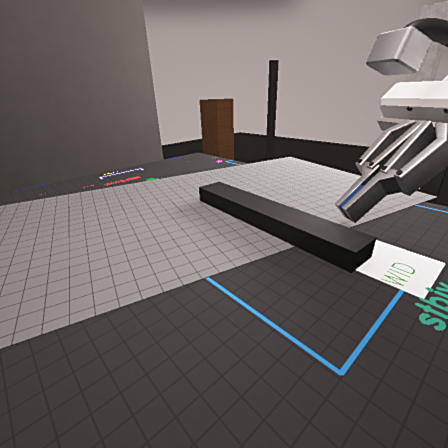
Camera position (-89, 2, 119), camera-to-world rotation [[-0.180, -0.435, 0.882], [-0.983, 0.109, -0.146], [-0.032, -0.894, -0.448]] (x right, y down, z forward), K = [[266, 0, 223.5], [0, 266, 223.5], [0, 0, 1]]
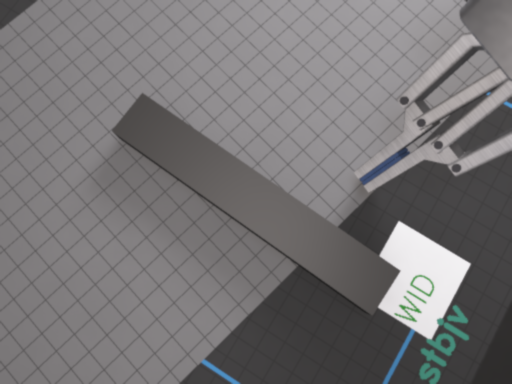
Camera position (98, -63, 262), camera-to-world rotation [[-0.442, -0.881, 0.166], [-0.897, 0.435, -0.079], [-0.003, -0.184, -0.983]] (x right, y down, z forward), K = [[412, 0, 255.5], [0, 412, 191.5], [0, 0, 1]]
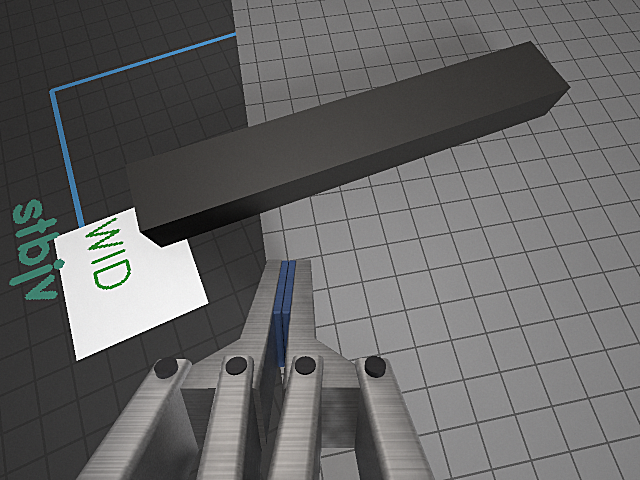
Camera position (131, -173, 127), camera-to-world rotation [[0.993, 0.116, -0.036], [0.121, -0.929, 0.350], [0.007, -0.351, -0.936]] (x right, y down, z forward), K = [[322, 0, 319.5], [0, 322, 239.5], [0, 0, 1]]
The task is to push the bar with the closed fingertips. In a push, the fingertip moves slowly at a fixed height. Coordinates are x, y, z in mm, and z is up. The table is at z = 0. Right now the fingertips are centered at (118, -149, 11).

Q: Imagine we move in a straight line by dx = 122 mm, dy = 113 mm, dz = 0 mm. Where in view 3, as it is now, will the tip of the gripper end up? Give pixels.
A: (580, 83)

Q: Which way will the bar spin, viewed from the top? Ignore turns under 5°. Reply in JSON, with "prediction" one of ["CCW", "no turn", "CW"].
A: {"prediction": "no turn"}

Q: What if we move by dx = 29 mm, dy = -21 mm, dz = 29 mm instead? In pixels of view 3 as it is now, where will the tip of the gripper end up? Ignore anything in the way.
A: (382, 353)

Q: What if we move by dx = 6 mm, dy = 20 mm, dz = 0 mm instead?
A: (313, 237)

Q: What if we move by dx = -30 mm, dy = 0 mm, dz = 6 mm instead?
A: (204, 269)
